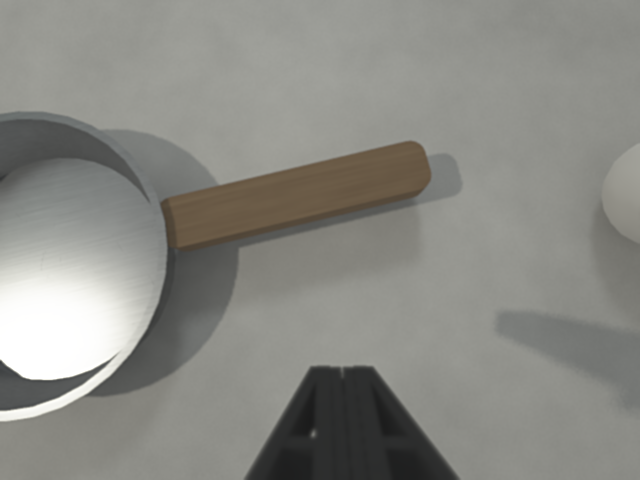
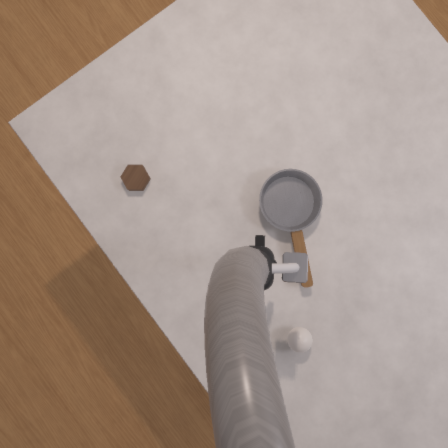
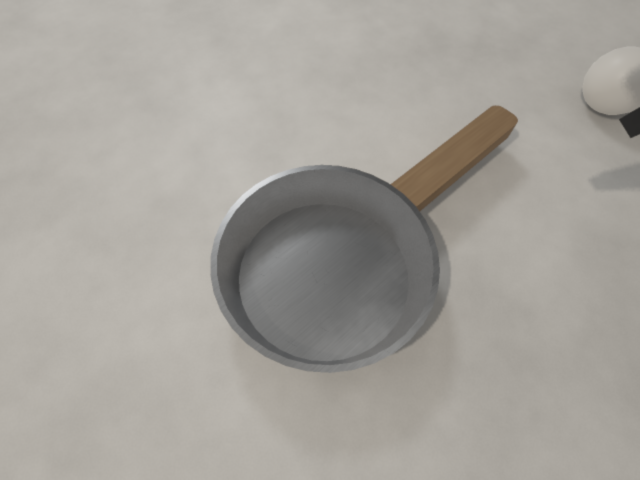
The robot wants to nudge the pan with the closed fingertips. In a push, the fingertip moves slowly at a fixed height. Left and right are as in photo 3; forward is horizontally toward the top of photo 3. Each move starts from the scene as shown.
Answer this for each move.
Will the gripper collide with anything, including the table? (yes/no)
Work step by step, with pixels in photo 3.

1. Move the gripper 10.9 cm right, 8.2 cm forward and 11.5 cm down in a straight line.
Path of the gripper's tip: (635, 123) to (626, 155)
Height above the table: 10.4 cm to -1.1 cm
After 16.0 cm, a finger hits the table at (625, 161).
Answer: yes

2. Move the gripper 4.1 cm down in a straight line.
Path of the gripper's tip: (635, 123) to (579, 181)
Height above the table: 10.4 cm to 6.3 cm
Nothing is in the way.
Answer: no
